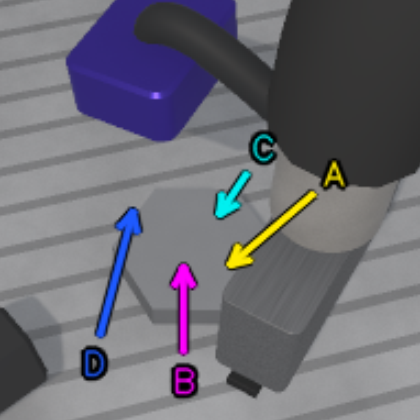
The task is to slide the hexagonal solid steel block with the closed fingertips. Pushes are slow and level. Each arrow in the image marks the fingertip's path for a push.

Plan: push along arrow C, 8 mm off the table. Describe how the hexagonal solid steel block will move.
It slides along with almost no turn.
